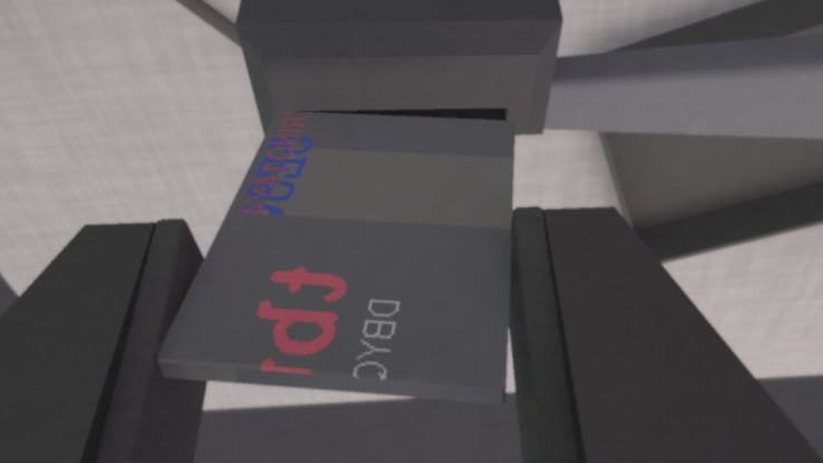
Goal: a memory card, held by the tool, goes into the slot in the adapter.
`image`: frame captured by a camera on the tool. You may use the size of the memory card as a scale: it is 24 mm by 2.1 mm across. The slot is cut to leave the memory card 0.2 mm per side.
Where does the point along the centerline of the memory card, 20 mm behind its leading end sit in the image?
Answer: (359, 260)

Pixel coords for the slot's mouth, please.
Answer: (399, 117)

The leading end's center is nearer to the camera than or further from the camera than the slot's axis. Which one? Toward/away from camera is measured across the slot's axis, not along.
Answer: nearer

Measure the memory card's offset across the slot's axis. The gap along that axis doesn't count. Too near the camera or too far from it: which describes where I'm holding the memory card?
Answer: Too near the camera.

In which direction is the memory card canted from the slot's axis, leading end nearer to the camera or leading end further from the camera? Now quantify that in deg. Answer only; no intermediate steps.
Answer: 12° further

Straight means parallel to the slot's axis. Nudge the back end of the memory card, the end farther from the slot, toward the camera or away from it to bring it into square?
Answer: Away from it

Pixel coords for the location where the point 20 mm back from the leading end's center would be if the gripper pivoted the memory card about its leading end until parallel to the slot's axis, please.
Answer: (393, 293)

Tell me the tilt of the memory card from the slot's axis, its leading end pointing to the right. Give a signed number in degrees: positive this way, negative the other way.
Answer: 8

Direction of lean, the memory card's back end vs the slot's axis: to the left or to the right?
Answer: left

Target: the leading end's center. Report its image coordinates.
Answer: (395, 123)

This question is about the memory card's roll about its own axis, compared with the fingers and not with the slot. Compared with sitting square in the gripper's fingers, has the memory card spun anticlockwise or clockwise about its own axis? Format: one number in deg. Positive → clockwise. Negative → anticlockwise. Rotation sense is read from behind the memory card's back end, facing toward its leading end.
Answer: 1

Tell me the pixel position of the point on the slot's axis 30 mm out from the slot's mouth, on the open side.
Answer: (398, 358)

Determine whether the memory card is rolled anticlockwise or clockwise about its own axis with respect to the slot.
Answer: anticlockwise

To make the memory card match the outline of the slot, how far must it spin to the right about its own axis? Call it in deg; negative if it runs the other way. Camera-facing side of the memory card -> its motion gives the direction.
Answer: 2

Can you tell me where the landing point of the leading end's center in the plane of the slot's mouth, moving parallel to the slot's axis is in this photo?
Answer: (395, 75)

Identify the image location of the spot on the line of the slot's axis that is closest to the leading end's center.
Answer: (399, 164)

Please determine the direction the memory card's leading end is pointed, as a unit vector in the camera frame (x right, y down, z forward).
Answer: [0.11, -0.65, 0.75]

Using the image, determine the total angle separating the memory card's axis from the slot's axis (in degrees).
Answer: 14
